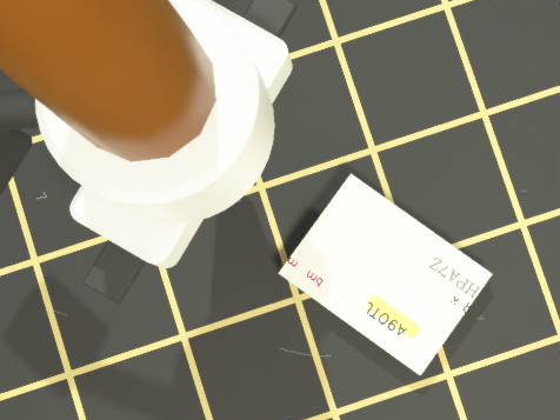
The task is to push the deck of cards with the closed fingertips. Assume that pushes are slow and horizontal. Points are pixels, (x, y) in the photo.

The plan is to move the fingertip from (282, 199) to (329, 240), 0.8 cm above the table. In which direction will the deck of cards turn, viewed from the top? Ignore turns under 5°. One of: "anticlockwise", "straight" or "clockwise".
straight
